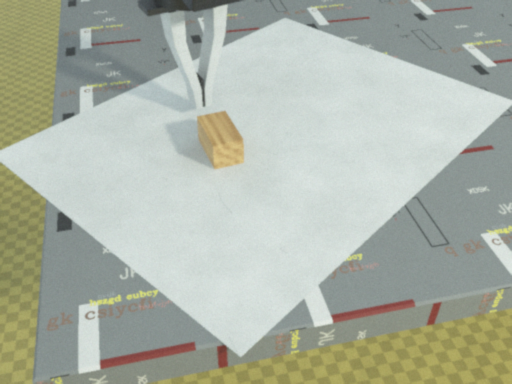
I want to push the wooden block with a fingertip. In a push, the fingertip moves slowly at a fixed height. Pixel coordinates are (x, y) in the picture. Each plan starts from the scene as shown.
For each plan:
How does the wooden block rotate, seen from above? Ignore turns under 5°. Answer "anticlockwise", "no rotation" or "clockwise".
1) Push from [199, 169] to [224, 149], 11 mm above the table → anticlockwise
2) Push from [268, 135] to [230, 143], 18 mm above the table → clockwise
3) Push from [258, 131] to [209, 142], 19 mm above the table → clockwise
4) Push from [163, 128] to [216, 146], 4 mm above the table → clockwise
